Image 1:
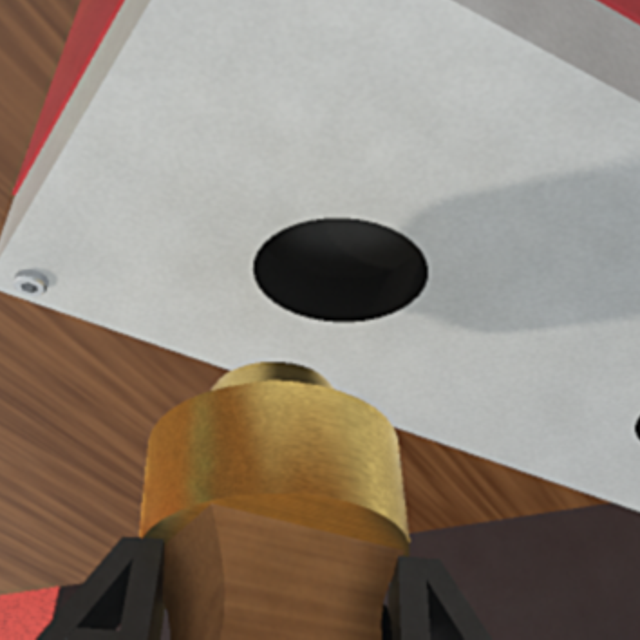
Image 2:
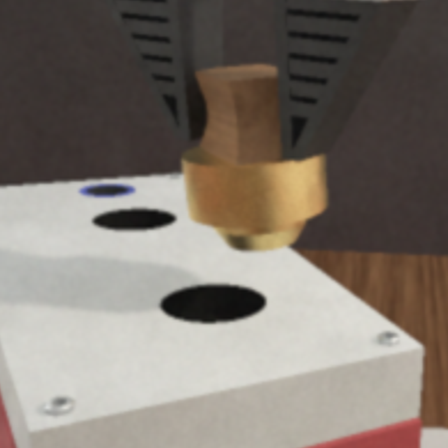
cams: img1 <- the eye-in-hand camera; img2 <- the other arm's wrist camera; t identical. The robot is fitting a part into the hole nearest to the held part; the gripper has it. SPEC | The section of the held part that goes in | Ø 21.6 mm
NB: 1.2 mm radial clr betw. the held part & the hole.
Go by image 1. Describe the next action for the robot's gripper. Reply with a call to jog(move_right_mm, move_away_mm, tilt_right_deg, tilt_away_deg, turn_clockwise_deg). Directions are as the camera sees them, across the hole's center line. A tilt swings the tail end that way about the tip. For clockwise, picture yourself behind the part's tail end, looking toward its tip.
jog(8.2, -7.0, -4, 3, 0)
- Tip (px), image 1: [272, 395]
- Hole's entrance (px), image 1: [340, 273]
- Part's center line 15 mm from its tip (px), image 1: [273, 505]
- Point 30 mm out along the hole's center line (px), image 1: [335, 487]
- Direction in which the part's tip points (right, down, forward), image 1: [-0.02, -0.69, 0.73]
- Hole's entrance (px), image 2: [214, 302]
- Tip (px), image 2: [262, 240]
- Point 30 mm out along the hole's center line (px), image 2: [212, 176]
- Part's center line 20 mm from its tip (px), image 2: [254, 155]
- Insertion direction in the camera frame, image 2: [-0.06, 0.95, 0.29]
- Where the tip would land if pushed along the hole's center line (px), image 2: [261, 301]
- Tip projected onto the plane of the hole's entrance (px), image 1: [279, 299]
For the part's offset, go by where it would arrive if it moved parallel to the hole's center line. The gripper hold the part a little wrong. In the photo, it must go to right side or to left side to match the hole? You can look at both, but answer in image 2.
Left side
